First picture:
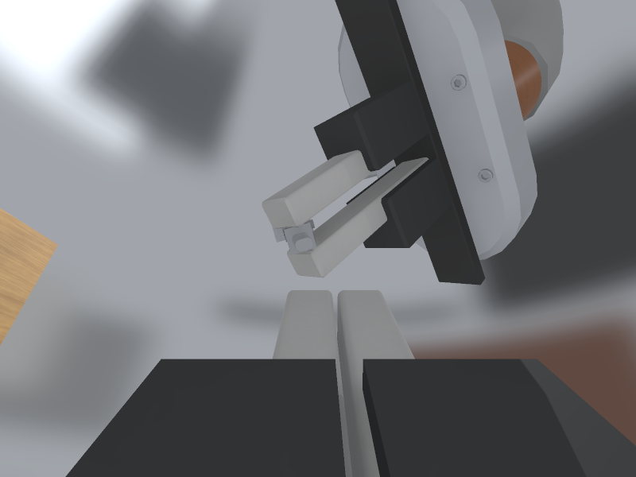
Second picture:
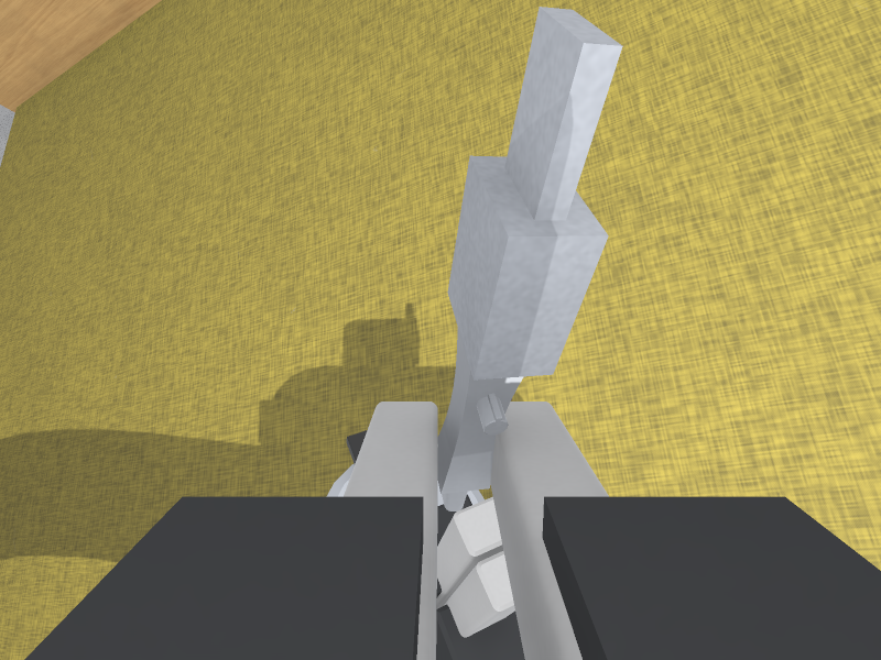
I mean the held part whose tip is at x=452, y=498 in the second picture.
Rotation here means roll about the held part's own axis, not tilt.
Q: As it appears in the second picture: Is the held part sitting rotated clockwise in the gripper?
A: no
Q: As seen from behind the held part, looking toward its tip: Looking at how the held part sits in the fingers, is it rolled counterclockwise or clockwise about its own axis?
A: counterclockwise
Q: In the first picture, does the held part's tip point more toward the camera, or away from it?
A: toward
